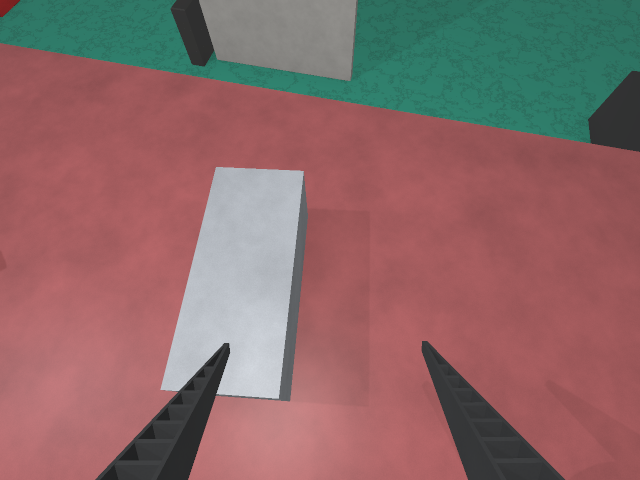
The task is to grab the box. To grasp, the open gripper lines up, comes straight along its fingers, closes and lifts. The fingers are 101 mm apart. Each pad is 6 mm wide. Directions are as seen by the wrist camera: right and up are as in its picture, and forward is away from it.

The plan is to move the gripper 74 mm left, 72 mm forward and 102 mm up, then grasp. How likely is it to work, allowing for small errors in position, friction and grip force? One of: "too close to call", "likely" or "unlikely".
unlikely
